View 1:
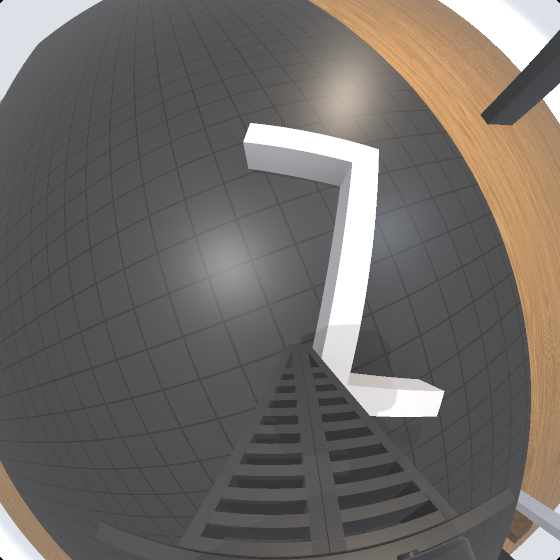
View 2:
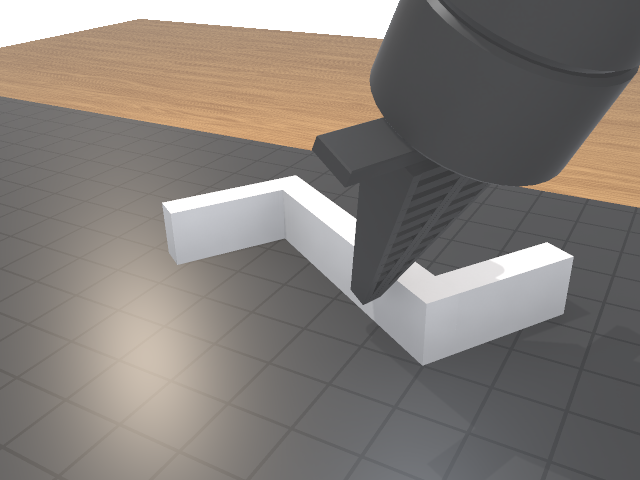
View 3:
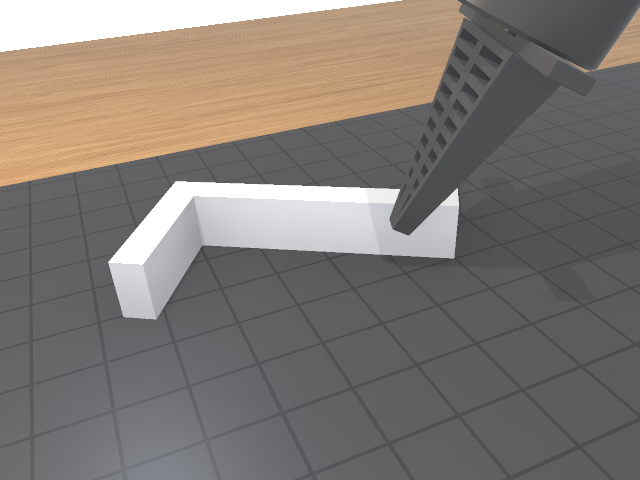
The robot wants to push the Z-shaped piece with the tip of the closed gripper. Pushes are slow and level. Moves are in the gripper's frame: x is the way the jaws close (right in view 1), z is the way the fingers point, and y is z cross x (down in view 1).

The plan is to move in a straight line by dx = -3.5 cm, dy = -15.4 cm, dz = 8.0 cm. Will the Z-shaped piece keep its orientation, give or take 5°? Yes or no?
No

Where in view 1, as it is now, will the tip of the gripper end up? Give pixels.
(240, 85)

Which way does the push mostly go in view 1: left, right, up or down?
up

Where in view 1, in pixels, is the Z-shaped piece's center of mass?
(346, 269)

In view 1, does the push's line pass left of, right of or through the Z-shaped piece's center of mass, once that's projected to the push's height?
Left of it

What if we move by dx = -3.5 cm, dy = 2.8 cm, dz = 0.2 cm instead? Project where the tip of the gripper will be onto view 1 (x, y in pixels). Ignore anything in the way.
(233, 388)

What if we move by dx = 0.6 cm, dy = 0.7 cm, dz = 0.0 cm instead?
(310, 361)

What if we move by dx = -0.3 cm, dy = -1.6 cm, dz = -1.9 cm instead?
(295, 347)
